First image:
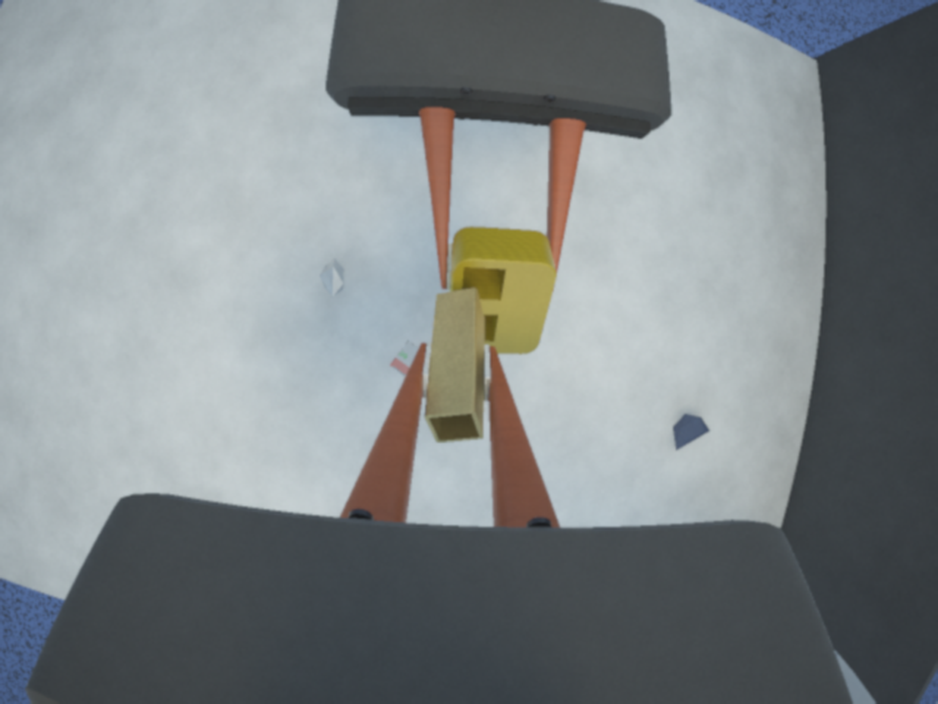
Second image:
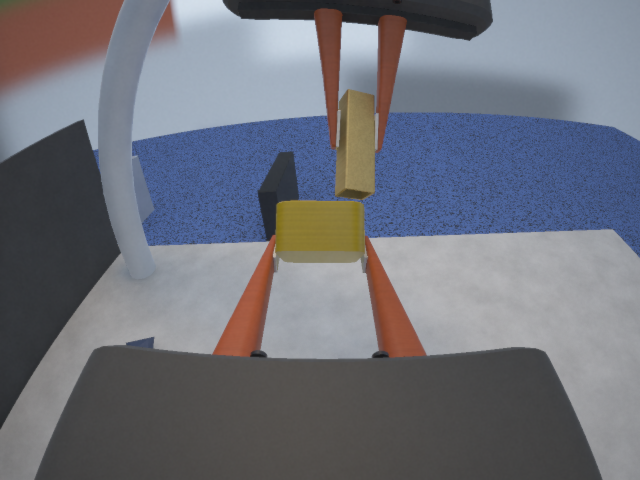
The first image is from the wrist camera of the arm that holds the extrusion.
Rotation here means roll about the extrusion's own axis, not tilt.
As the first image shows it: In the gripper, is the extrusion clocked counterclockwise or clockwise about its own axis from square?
counterclockwise

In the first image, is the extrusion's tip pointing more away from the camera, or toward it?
away
